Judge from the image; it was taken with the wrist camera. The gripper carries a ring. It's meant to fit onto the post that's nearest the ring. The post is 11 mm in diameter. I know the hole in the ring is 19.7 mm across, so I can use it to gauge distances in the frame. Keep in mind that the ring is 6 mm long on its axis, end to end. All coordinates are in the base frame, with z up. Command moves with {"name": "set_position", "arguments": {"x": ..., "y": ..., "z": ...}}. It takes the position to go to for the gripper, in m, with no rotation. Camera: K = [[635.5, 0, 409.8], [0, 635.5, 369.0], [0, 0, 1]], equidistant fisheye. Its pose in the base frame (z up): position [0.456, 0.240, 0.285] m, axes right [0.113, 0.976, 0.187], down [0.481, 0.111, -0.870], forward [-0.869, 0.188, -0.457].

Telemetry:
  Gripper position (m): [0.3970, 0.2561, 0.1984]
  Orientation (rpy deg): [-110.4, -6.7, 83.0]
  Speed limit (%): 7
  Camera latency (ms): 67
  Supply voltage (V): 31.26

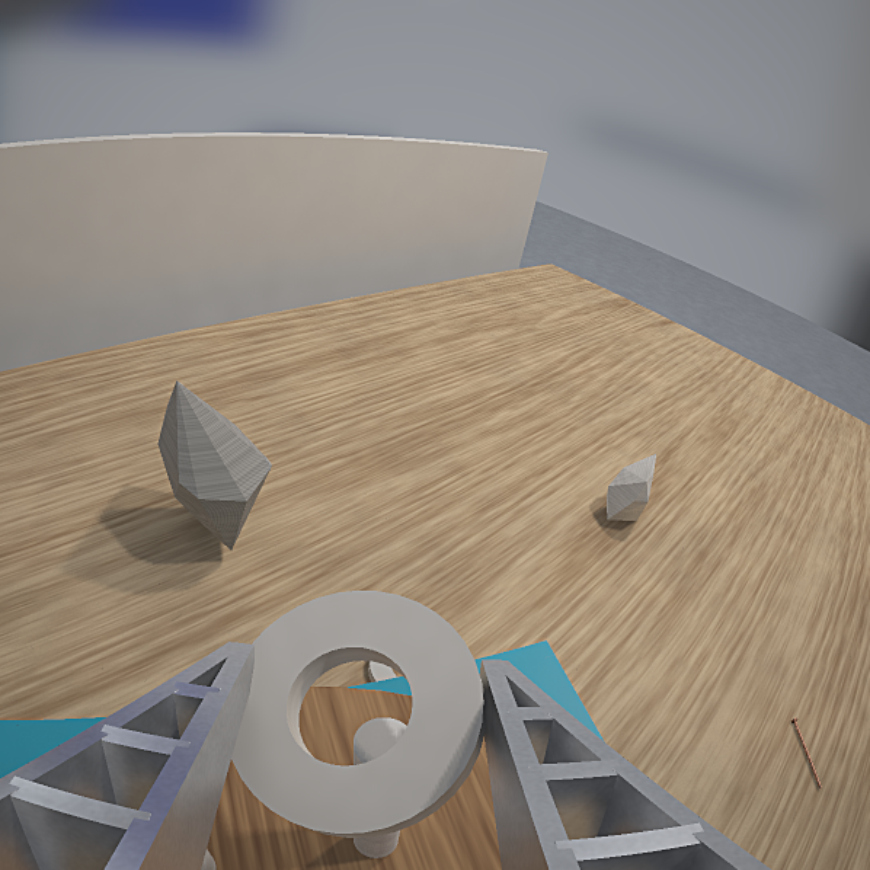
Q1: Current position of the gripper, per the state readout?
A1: [0.3970, 0.2561, 0.1984]
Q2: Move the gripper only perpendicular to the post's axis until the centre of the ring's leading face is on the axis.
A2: {"name": "set_position", "arguments": {"x": 0.3960, "y": 0.2609, "z": 0.1990}}
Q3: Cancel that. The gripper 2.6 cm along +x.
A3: {"name": "set_position", "arguments": {"x": 0.4230, "y": 0.2561, "z": 0.1984}}
